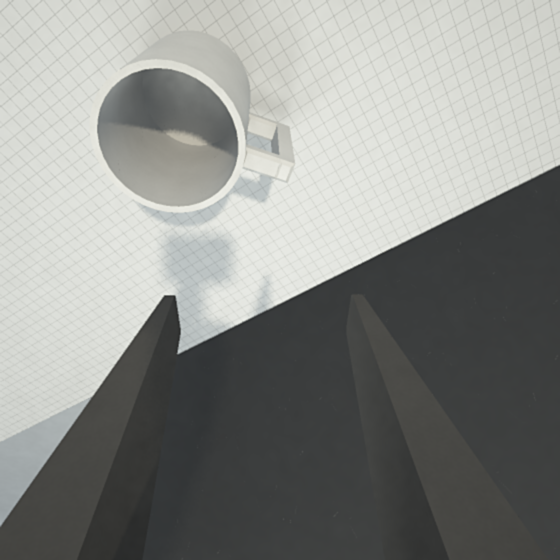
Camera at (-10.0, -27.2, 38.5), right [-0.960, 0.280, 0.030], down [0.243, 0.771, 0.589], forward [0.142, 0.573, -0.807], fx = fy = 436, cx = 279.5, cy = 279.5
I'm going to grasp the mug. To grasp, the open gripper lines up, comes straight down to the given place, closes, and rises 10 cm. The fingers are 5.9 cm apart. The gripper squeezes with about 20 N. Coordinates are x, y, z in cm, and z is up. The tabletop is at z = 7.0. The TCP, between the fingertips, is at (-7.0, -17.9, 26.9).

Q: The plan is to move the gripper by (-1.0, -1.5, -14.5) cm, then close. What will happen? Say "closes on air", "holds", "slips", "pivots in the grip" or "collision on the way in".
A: holds

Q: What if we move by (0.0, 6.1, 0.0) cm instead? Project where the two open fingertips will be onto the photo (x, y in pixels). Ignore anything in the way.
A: (237, 416) and (375, 415)

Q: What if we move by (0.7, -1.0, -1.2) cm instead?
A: (152, 273) and (317, 273)
